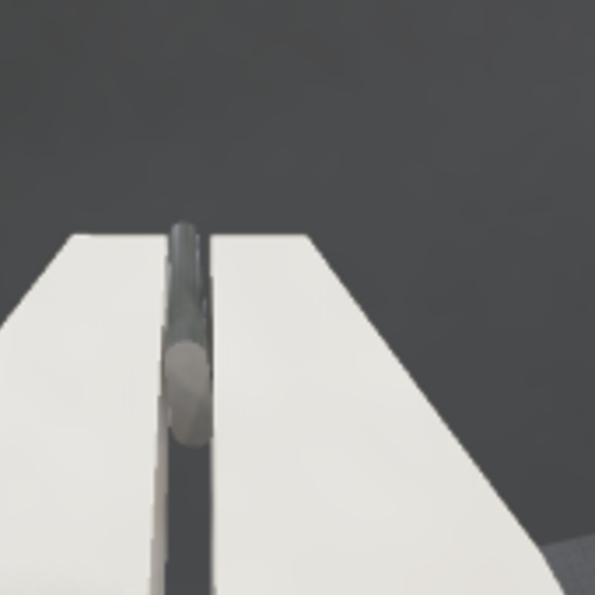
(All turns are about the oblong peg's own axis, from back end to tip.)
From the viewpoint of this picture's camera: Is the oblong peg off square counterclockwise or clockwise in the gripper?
counterclockwise
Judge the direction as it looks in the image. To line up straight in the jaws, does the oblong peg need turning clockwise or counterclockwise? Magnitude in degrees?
clockwise, 6.4°
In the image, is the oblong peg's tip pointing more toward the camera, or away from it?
away
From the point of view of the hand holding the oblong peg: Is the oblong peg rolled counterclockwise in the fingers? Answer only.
yes
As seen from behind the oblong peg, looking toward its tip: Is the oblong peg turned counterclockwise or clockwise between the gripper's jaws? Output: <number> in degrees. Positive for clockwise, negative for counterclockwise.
-6.4
